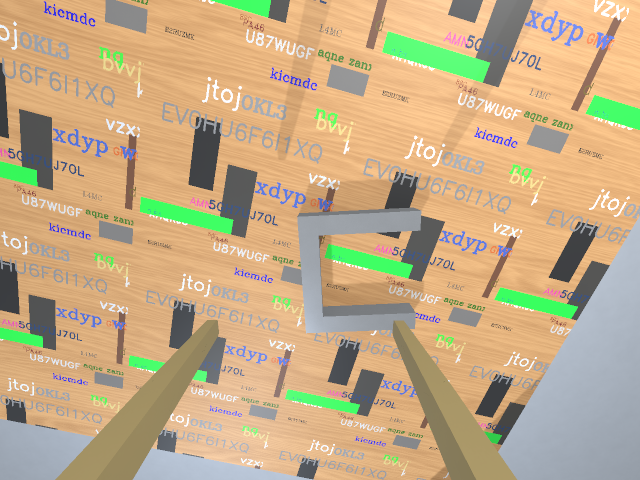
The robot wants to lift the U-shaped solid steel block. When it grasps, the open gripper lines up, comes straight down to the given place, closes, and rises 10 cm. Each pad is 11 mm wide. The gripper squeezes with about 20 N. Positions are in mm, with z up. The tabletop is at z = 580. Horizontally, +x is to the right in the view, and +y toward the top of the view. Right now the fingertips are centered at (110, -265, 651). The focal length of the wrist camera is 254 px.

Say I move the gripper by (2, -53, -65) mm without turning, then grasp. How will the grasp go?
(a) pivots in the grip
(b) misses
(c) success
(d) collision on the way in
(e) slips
b

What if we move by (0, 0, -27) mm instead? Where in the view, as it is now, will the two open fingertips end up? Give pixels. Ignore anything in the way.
(233, 303) and (382, 304)

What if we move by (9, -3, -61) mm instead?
(257, 286) and (383, 286)

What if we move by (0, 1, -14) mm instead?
(226, 312) and (387, 313)

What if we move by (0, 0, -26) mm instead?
(232, 304) and (383, 305)

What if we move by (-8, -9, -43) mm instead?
(230, 302) and (366, 303)

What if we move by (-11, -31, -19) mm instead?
(217, 348) and (366, 348)

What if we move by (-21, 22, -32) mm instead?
(202, 271) and (352, 271)

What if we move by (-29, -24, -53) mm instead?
(211, 313) and (338, 313)
